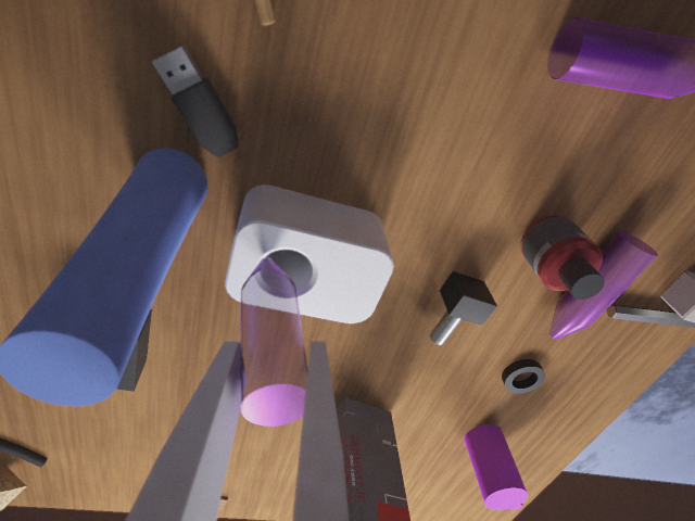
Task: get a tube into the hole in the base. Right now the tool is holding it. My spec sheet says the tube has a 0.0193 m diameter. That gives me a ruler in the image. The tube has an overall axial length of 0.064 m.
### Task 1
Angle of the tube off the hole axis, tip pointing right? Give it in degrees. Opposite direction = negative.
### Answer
-7

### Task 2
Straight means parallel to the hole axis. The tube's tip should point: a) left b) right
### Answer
b

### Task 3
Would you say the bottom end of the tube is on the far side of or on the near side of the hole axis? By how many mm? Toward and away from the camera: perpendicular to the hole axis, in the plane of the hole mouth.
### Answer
Near side, 6.4 mm

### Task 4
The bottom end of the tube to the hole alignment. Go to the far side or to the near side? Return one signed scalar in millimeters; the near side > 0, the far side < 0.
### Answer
-6.4

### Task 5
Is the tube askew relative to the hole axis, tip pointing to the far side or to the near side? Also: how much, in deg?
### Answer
Near side, 3°

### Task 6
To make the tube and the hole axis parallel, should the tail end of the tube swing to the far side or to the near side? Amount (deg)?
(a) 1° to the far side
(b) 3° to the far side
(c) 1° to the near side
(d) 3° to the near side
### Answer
d
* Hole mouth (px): (286, 274)
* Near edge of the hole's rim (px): (288, 252)
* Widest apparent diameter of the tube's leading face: 13 px
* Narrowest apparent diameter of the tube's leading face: 10 px
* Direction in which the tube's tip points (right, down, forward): [-0.18, -0.63, 0.75]
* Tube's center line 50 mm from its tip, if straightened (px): (253, 361)
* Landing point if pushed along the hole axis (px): (266, 258)
